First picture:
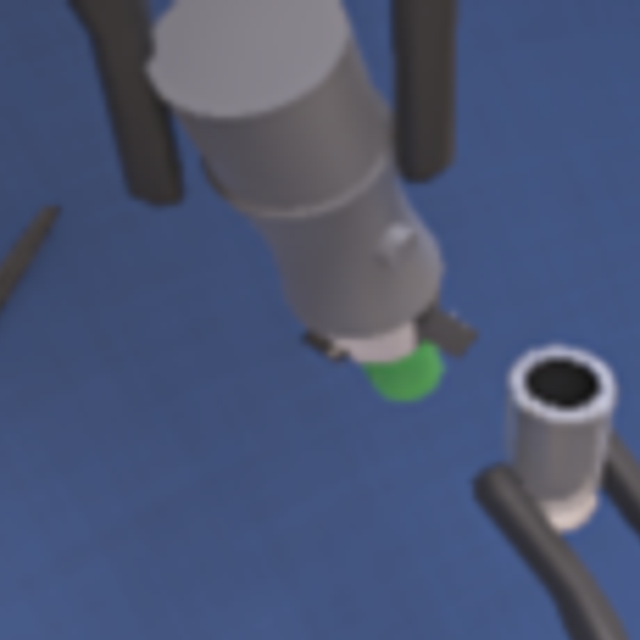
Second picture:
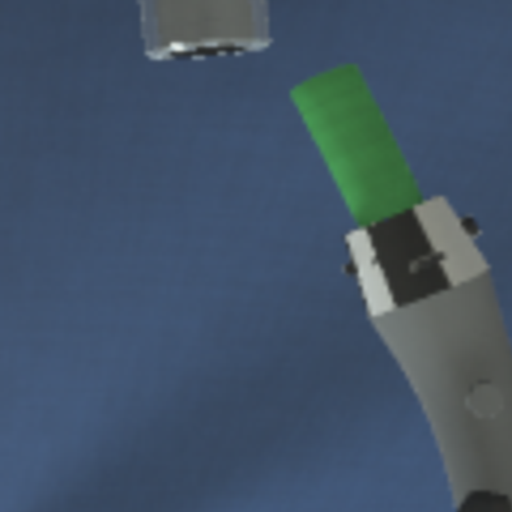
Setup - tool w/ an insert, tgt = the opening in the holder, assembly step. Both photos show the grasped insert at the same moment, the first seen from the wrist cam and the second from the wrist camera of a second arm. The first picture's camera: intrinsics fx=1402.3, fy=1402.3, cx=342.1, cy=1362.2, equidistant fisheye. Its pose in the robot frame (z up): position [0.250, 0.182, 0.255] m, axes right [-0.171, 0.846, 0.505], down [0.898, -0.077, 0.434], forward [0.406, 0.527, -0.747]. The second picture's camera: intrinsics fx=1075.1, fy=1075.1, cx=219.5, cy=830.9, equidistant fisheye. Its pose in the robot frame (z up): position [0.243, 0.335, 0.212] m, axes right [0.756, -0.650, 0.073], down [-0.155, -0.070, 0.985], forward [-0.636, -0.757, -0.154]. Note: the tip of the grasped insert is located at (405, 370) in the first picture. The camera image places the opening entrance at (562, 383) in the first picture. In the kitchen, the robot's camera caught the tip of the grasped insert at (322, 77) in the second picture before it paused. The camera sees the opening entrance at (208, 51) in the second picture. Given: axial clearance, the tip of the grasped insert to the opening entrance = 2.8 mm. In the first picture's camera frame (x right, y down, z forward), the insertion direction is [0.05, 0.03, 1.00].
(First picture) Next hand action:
Tilt the insert's back end 7° right and 21° farther from the camera, pivoting on its tip. Shift the insert 17 mm right and 2 mm farther from the camera. Then push it straight in.

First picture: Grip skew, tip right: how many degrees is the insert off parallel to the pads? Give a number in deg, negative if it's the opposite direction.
10
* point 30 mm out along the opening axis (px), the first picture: (589, 192)
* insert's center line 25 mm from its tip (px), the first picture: (363, 279)
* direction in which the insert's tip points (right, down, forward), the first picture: [0.19, -0.31, 0.93]
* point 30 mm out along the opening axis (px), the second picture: (238, 337)
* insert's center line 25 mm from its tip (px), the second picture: (421, 276)
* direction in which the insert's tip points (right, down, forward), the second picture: [-0.45, -0.78, -0.44]
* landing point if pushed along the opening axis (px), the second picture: (320, 53)
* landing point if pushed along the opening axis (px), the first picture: (405, 386)

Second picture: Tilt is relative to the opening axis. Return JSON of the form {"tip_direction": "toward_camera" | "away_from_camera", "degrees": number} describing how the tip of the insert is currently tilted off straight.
{"tip_direction": "away_from_camera", "degrees": 5}

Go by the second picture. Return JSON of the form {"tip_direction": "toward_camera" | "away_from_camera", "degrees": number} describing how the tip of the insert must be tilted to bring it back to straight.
{"tip_direction": "toward_camera", "degrees": 5}
